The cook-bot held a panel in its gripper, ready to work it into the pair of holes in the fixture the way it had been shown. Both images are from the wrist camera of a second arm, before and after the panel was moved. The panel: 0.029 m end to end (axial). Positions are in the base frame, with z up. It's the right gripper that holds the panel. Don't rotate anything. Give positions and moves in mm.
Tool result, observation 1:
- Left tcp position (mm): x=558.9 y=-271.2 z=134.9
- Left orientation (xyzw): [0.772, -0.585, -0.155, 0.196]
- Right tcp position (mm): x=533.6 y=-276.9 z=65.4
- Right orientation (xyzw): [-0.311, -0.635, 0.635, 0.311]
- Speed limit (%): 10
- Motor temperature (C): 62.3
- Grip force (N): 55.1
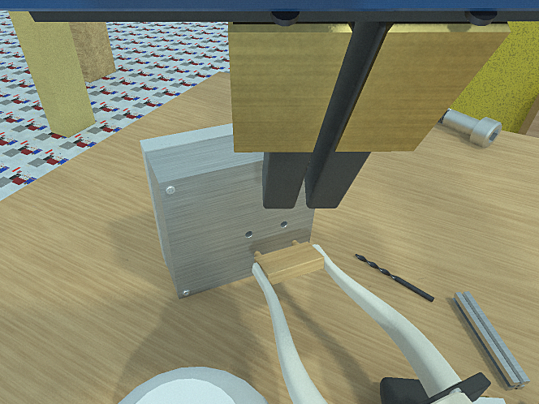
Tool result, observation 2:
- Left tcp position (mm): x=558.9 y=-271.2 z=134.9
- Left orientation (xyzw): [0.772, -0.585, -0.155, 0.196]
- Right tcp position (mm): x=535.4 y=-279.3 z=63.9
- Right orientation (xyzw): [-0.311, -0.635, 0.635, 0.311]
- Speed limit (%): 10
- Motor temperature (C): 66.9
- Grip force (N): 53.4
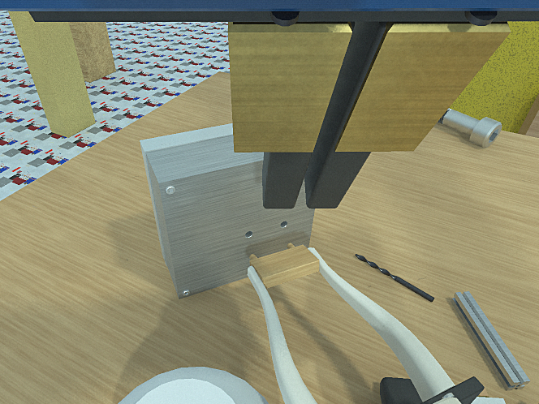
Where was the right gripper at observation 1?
x=533.6 y=-276.9 z=65.4
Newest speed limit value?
10%
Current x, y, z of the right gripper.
x=535.4 y=-279.3 z=63.9
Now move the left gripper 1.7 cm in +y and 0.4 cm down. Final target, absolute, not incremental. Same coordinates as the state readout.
x=558.9 y=-254.2 z=130.9
